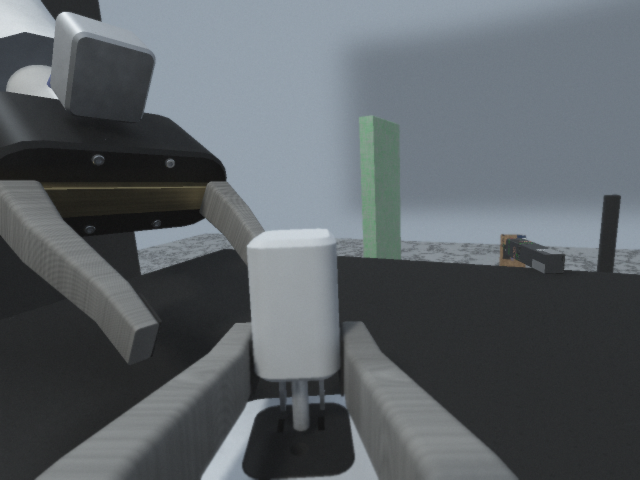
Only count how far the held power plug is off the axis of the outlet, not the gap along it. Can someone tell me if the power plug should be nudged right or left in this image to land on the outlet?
It should be nudged left.
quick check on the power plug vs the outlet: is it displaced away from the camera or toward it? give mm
away from the camera, 5 mm
